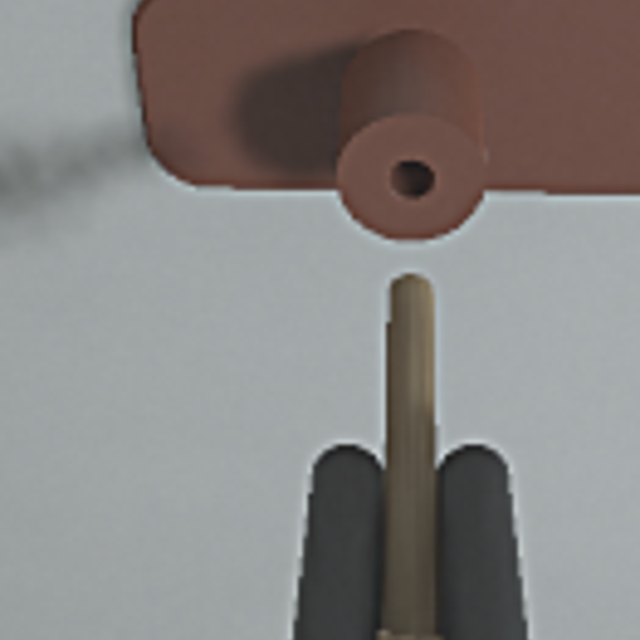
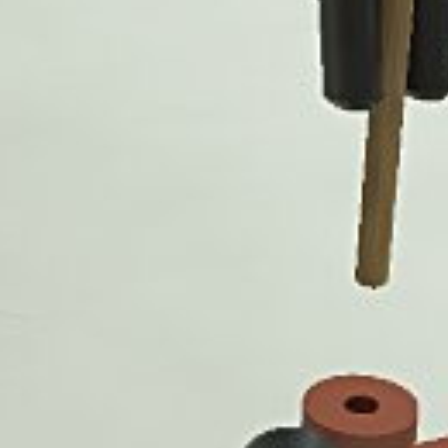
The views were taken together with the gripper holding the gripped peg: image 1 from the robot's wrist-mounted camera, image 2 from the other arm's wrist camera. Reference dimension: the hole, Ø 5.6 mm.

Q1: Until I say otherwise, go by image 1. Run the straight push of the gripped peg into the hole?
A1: Yes. It's lined up and straight, so push it straight in.

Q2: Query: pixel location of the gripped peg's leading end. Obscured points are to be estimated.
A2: (410, 289)

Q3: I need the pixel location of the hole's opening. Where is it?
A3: (411, 180)

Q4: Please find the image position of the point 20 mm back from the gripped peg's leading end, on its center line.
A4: (410, 408)

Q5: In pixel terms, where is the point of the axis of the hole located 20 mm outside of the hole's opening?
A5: (411, 280)

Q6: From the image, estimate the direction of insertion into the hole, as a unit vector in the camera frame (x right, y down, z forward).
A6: [0.00, -0.71, 0.70]

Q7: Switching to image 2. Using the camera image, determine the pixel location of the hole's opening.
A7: (361, 404)

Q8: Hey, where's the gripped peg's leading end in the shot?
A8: (371, 282)

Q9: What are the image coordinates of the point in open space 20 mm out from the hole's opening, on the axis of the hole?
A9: (371, 293)

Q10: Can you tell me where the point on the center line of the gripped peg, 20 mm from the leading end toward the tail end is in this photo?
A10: (381, 161)

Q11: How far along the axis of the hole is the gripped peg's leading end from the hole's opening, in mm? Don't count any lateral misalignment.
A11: 21.8 mm

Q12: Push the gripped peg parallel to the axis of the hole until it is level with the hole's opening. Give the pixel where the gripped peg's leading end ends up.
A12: (360, 404)

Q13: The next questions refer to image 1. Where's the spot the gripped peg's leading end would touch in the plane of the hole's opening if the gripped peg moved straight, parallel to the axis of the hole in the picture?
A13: (410, 180)
